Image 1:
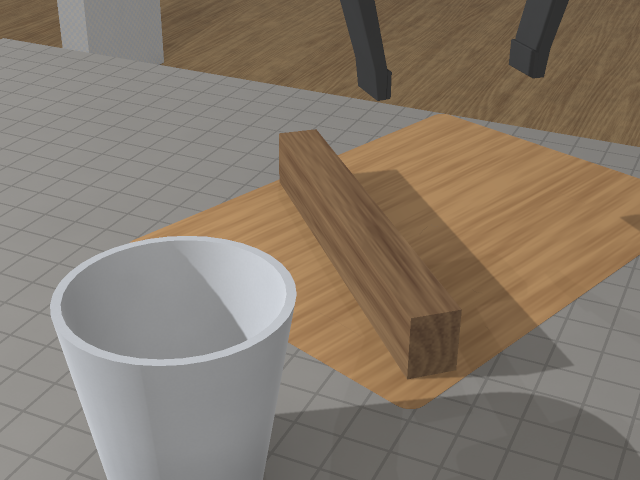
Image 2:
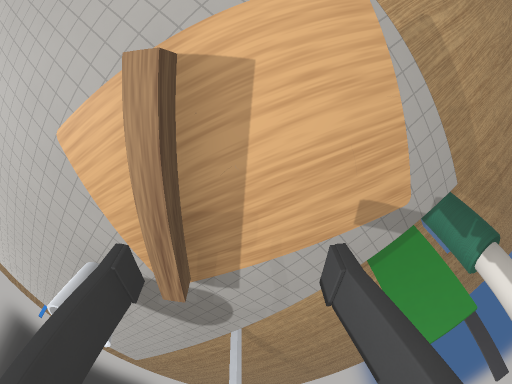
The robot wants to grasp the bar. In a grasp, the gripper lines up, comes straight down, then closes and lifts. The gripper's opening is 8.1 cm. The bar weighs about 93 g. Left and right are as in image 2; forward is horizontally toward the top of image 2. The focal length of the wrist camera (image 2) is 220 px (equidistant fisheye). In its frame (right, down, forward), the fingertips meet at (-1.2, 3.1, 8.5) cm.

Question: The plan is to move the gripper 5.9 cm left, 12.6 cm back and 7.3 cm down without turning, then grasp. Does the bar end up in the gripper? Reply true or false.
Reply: false

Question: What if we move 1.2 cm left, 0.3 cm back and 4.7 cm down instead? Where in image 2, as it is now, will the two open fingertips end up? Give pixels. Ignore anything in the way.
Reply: (150, 212) and (281, 211)

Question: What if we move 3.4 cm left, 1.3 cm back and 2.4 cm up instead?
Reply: (74, 309) and (242, 336)
